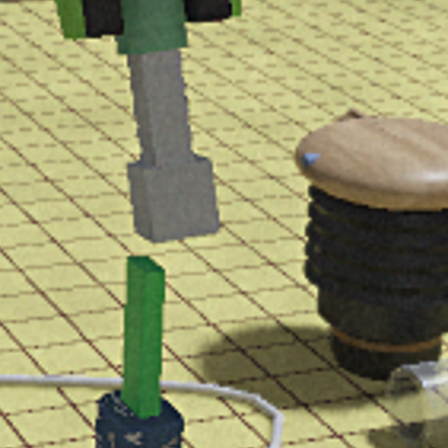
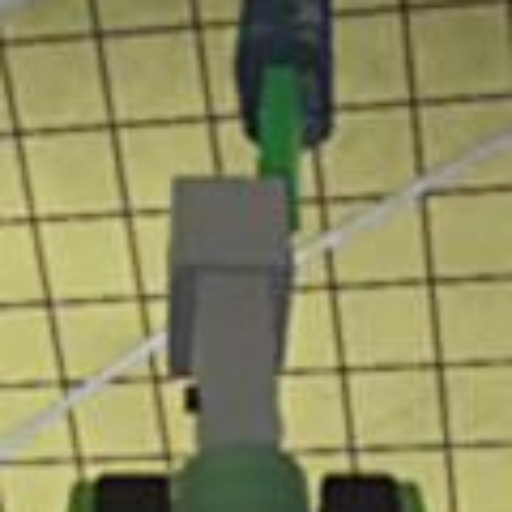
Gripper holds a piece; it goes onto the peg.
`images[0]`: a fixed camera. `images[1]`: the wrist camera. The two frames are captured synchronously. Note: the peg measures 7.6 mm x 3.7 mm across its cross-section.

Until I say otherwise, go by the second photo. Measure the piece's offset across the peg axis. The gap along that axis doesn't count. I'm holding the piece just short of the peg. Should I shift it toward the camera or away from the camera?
I should shift it toward the camera.
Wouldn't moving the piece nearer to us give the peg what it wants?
Yes
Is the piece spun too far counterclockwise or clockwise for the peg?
Clockwise
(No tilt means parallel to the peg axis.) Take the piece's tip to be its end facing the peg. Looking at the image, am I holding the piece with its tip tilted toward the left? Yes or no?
Yes
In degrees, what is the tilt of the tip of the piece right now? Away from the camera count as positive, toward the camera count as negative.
-14°
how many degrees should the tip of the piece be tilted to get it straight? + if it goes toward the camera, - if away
-14°
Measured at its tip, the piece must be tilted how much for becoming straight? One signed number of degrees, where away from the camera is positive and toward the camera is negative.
+14°
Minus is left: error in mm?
-5.2 mm
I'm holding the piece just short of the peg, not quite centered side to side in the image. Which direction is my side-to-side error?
Leftward.
